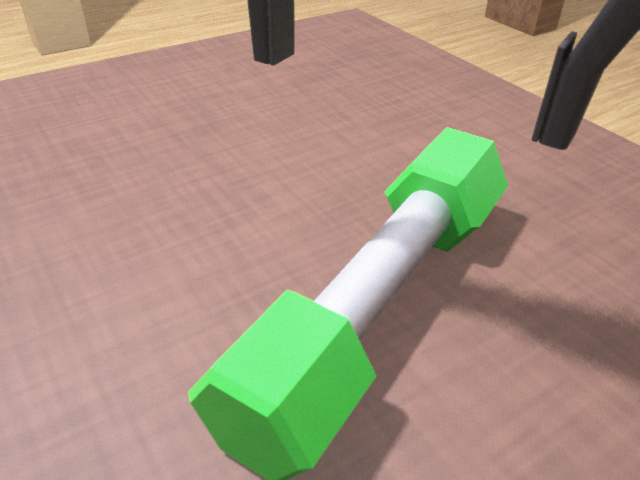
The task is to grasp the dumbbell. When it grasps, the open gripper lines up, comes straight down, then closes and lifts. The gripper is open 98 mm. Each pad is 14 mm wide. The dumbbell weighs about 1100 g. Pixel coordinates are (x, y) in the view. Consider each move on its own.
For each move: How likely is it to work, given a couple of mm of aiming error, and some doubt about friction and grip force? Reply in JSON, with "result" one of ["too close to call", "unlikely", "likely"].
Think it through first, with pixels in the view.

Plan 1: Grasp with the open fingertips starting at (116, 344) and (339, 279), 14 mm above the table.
Way in: a finger hits the dumbbell at (368, 252).
Answer: {"result": "unlikely"}

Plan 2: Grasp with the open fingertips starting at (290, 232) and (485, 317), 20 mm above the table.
Way in: clear.
The fingers overlap it by 14 mm from their tips.
Width at the pads: 23 mm
Once gripped, the pads press on it head-on.
Weight: about 1100 g
Center of mass: (381, 267), 1 mm horizontally from the middle of where it's gripped
The pads can hold that.
Answer: {"result": "likely"}

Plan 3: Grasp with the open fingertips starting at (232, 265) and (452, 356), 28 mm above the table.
Way in: clear.
The fingers overlap it by 6 mm from their tips.
They meet a corner or a slope.
That's too steep for friction to hold.
Answer: {"result": "unlikely"}
